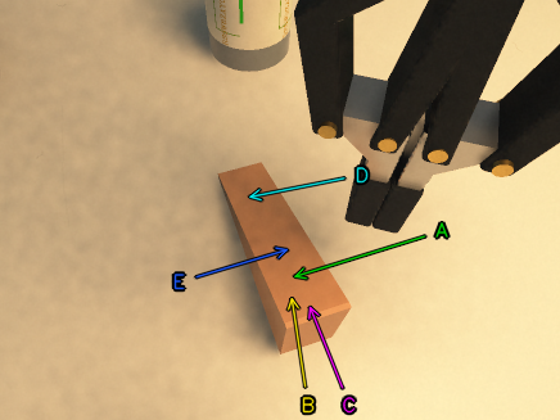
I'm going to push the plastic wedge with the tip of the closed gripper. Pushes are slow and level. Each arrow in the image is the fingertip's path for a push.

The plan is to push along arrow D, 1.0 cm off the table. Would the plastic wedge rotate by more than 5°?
Yes

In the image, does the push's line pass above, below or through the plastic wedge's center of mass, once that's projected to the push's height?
Above it

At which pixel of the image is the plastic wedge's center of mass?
[281, 262]
